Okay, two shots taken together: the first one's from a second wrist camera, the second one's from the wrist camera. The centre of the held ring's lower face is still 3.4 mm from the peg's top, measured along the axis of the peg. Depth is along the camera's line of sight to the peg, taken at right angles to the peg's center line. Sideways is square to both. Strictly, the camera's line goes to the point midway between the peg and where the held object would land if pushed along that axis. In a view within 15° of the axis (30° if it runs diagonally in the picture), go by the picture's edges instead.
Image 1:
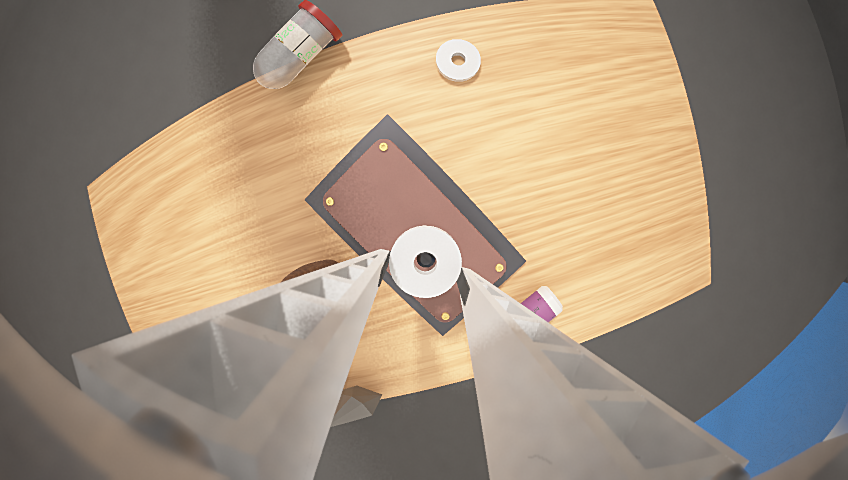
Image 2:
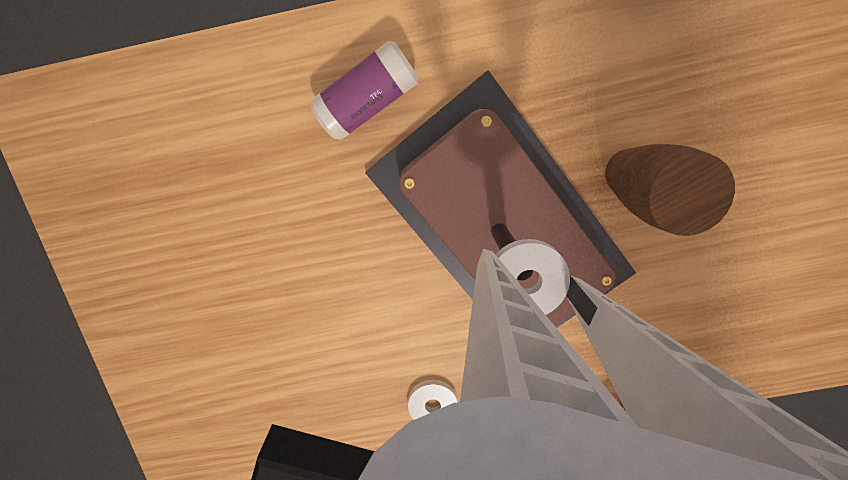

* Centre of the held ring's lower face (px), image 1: (425, 260)
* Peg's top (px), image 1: (426, 259)
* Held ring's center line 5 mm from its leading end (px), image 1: (425, 263)
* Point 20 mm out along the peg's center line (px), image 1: (426, 273)
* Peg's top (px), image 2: (523, 272)
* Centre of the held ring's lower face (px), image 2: (526, 276)
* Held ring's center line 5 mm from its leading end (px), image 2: (529, 282)
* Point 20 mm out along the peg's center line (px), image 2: (536, 294)
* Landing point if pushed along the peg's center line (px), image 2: (524, 273)
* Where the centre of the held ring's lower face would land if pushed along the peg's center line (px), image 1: (425, 258)

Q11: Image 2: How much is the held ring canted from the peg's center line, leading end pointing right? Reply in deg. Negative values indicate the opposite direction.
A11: +0.1

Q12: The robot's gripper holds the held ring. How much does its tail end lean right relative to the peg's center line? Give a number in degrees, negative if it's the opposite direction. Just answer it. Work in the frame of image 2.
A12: -0.1
